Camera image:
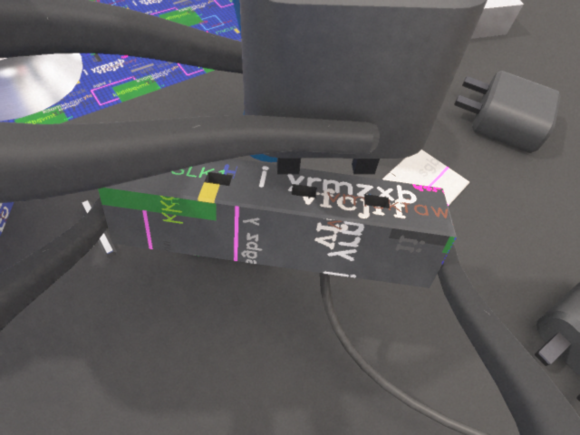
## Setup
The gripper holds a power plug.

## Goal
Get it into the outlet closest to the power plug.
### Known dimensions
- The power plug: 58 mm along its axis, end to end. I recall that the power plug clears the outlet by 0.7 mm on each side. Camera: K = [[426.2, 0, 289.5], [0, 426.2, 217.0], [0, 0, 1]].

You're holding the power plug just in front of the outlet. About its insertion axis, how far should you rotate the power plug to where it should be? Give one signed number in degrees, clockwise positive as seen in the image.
+9°
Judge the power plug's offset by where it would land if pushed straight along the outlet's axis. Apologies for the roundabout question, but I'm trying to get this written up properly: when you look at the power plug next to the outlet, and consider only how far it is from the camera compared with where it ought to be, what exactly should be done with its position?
Move it closer to the camera
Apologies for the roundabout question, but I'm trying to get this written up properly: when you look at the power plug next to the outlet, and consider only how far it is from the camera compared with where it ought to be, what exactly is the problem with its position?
It's too far from the camera
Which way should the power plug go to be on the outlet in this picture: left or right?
right
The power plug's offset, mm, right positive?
-5.9 mm
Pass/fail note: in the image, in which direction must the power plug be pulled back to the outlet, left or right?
Right
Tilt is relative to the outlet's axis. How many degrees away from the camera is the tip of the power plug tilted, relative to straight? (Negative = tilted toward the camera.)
12°
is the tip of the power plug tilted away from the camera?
yes
